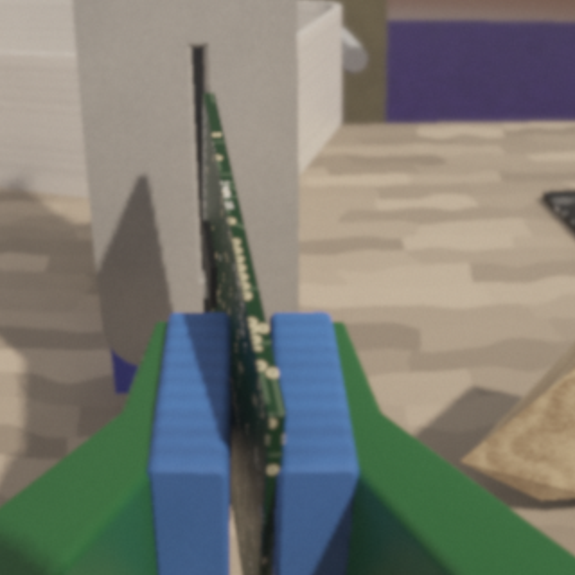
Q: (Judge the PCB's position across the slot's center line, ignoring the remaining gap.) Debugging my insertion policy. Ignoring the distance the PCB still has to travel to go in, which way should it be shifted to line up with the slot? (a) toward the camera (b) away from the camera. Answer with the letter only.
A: a
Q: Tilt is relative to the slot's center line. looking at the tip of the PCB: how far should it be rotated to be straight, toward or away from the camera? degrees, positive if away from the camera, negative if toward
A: +10°
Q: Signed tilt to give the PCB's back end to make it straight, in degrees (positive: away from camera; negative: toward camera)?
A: -10°
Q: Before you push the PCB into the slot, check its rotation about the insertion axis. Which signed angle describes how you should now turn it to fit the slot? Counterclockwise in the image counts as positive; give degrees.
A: +2°
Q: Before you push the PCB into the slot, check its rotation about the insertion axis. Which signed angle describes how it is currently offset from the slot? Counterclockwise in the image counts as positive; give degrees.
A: -2°
